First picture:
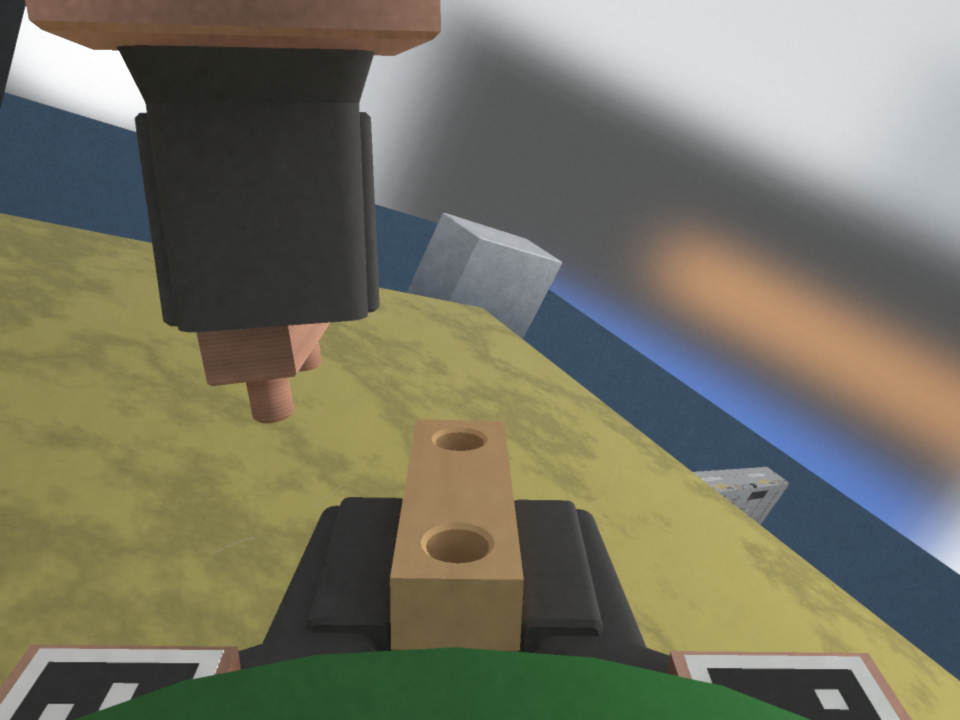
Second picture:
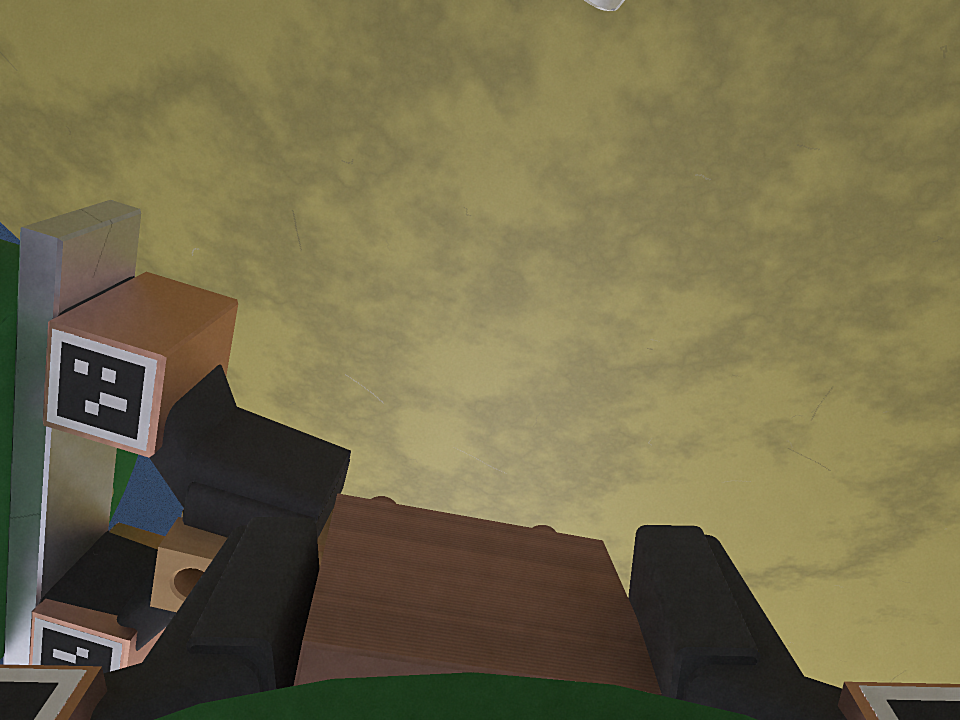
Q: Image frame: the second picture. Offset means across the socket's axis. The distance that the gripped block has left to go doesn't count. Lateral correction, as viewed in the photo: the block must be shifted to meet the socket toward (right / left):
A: Left
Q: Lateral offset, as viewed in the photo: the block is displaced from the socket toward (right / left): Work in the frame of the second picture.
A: Right
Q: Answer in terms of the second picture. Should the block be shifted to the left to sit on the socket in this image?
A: Yes
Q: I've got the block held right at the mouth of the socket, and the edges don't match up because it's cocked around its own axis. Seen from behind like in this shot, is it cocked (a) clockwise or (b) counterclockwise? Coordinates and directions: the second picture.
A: b
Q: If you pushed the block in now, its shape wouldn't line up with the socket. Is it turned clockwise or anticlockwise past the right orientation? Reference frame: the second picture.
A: It's turned anticlockwise past it.
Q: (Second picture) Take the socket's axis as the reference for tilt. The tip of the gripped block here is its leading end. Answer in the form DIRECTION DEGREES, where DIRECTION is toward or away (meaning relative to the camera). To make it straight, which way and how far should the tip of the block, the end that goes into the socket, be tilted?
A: toward 7
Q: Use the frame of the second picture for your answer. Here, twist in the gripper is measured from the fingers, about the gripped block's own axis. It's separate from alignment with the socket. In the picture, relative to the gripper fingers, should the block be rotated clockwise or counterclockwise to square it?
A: It should be rotated counterclockwise.
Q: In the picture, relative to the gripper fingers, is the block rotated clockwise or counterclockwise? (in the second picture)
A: It's rotated clockwise.
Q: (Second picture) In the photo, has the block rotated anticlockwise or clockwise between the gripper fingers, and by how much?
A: It has rotated 12° clockwise between the fingers.
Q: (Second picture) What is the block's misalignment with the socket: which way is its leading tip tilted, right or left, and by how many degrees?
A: Left, 4 degrees
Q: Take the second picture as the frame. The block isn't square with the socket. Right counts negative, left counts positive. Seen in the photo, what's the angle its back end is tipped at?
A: -4°
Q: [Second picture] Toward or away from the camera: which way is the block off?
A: Toward the camera
